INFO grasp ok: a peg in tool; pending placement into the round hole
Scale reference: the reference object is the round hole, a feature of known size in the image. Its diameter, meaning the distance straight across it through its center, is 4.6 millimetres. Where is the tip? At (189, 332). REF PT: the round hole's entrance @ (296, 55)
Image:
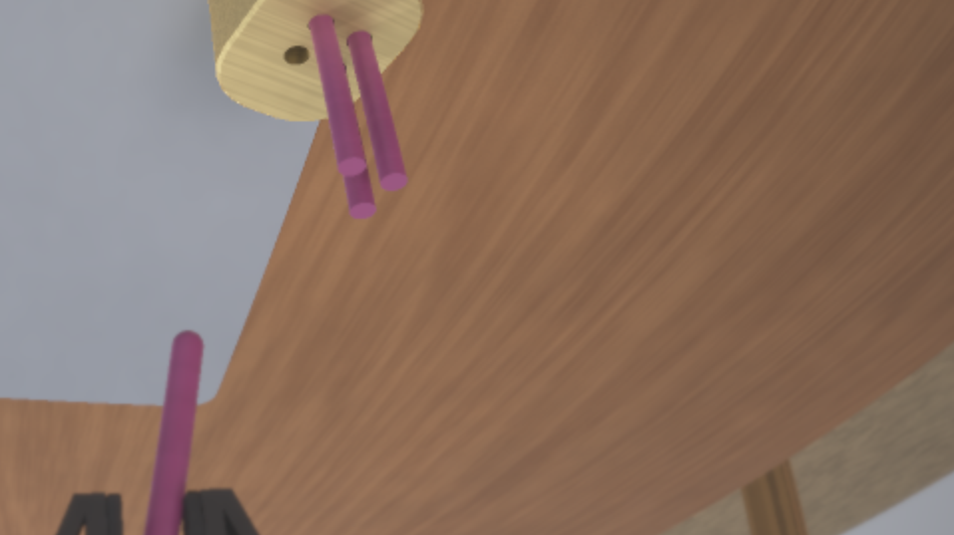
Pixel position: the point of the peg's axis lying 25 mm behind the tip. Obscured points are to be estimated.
(164, 513)
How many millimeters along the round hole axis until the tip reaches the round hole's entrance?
55 mm
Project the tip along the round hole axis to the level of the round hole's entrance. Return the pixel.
(176, 45)
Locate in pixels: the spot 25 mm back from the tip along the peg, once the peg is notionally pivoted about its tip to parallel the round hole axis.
(193, 514)
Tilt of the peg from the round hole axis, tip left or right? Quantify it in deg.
right, 8 deg
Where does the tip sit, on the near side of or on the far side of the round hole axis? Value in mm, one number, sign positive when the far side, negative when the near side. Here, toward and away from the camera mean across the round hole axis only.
-5
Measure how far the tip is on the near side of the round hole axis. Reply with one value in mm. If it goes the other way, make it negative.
5
